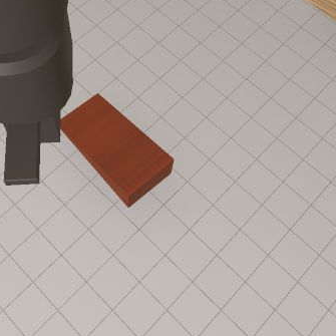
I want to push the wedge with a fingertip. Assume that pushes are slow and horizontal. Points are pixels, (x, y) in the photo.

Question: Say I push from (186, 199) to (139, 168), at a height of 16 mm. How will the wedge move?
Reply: It slides along with almost no turn.
